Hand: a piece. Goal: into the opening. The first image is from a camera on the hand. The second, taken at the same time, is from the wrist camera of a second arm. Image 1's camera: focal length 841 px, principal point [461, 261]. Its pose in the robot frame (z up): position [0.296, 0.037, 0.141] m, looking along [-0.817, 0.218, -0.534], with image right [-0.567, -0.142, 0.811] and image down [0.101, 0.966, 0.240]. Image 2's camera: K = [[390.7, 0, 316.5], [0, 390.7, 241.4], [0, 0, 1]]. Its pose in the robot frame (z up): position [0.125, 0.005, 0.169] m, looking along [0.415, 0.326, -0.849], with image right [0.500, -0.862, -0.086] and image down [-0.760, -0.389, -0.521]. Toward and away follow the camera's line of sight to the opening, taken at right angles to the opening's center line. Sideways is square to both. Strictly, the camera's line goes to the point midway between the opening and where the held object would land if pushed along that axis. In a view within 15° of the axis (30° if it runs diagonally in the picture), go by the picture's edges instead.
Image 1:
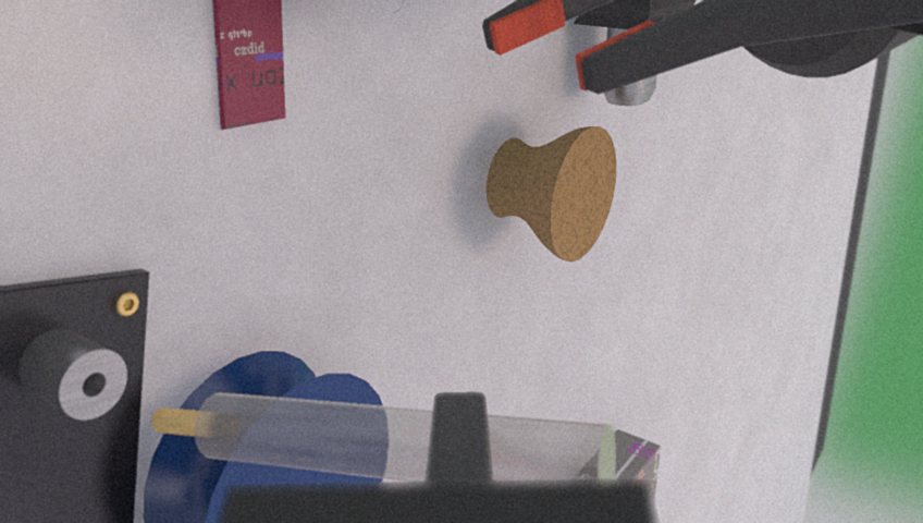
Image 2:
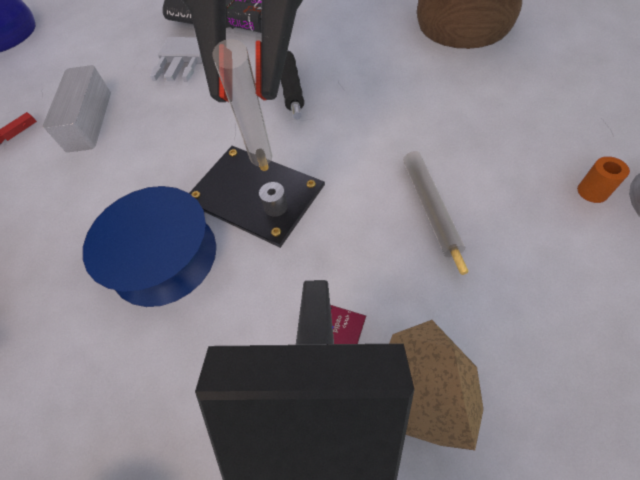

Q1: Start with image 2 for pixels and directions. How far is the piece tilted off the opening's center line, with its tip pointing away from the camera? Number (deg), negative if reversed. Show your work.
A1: If it were straight, the piece would be seen about 44° from end-on
It's seen about 27° from end-on
Its rear end leans 44 - 27 = 17° nearer to the camera, so its tip points further from the camera
Final answer: +17
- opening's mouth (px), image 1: [94, 384]
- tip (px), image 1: [158, 419]
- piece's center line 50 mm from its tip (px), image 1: [438, 447]
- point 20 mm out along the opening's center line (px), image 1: [166, 424]
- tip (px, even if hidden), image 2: [264, 167]
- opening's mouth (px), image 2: [271, 191]
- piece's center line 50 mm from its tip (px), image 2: [245, 103]
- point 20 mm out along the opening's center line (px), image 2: [263, 164]
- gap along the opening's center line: 17.9 mm
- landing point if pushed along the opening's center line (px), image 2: [271, 191]
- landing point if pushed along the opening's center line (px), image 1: [94, 384]
